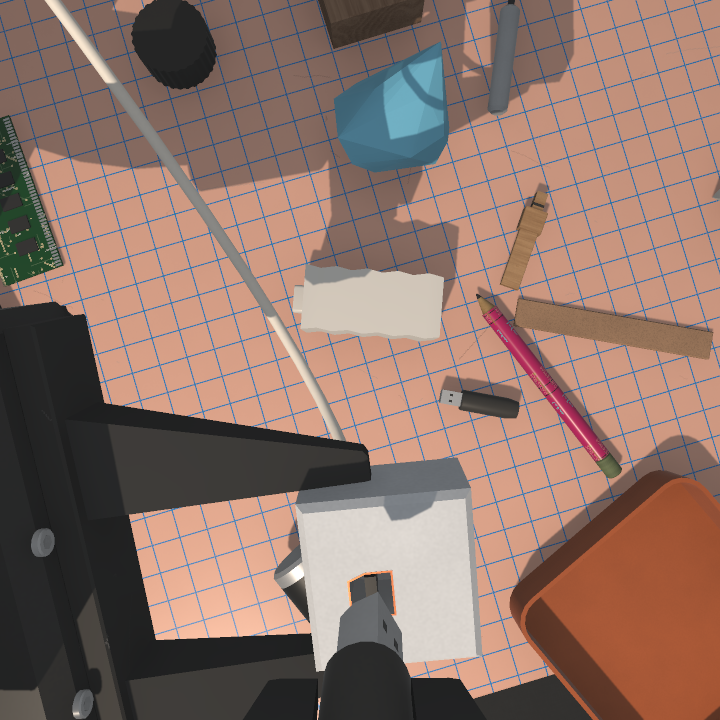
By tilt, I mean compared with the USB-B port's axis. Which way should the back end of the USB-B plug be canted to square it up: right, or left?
It should be canted right.

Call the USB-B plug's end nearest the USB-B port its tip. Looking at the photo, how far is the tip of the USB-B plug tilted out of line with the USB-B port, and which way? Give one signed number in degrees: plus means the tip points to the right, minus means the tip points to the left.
2°

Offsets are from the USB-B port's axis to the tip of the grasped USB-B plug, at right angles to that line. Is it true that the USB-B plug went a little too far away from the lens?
No

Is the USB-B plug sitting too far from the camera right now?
No

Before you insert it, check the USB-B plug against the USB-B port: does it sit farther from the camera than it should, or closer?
Closer

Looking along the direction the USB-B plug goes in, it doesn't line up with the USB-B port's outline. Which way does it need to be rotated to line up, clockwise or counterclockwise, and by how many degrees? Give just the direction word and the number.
clockwise 22

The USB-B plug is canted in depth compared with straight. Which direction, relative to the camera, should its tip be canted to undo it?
Away from the camera
